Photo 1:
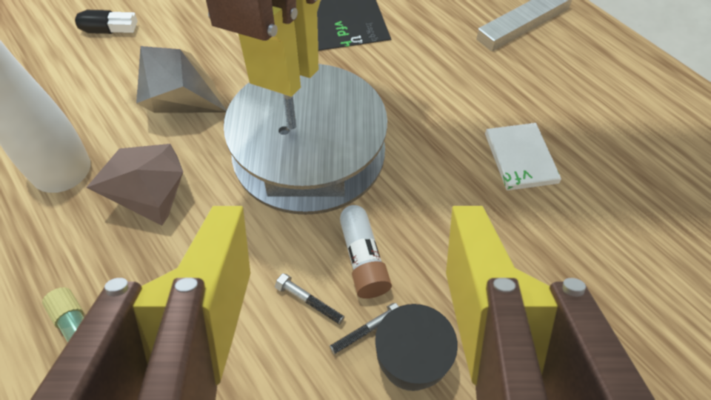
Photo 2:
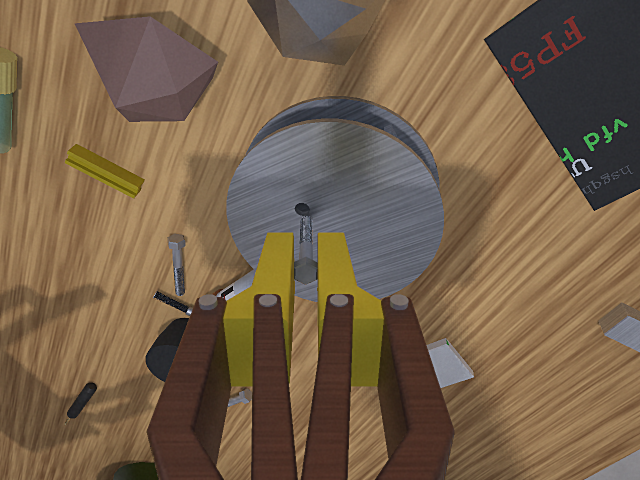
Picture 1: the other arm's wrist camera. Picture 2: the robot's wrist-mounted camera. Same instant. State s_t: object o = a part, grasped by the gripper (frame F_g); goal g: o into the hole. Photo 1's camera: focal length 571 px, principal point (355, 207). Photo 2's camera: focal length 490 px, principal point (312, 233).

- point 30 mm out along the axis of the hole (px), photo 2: (288, 256)
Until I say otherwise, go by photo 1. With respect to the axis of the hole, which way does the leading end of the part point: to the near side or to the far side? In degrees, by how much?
near side, 9.7 degrees
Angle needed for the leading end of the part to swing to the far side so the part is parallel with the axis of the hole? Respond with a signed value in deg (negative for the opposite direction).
9.7
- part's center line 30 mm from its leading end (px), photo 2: (305, 263)
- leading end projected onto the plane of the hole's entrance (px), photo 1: (292, 130)
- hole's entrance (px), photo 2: (302, 209)
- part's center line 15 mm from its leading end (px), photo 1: (289, 103)
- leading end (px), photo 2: (306, 221)
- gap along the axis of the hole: 3 mm
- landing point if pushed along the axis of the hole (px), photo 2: (307, 217)
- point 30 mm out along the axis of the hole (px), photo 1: (277, 88)
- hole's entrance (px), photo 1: (284, 130)
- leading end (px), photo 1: (291, 127)
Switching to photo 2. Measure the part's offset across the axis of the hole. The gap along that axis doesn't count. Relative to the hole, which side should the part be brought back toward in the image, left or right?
Left
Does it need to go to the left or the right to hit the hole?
left
